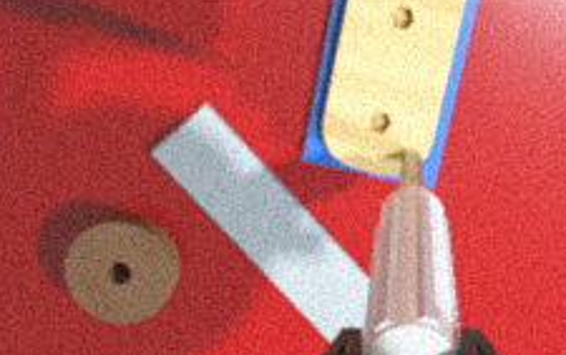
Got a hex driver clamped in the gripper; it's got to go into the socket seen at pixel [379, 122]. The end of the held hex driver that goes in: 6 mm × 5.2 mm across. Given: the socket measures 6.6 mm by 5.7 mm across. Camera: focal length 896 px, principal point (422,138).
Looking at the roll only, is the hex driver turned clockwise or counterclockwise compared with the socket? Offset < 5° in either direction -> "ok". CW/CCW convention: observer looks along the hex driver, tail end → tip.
counterclockwise
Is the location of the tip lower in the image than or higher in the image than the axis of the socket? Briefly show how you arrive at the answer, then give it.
Tip at (412,159), socket at (379,122)
Gap along the axis ≈ 2.7 mm
Pushed straight in, it lands at (412,156)
Its miss has a component of 34.4 px down in the image
Scale that way ≈ 3.62 px/mm
Offset = 34.4 / 3.62 = 9.5 mm
Answer: lower
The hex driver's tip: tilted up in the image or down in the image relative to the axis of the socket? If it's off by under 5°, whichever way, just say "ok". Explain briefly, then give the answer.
Tip at (412,159)
50 mm back along its center line: (412,219)
If it were straight, that would be at (411,218)
The difference has a component of 0.6 px down in the image
At about 4.47 px/mm, that's 0.6 / 4.47 = 0.1 mm
Its tail end leans asin(0.1 / 50) = 0° that way
Answer: ok
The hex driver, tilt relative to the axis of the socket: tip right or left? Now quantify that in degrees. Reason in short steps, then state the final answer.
Tip at (412,159)
50 mm back along its center line: (412,219)
If it were straight, that would be at (411,218)
The difference has a component of 0.5 px right
At about 4.69 px/mm, that's 0.5 / 4.69 = 0.1 mm
Its tail end leans asin(0.1 / 50) = 0° that way
Answer: 0°
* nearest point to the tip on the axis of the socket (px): (378,124)
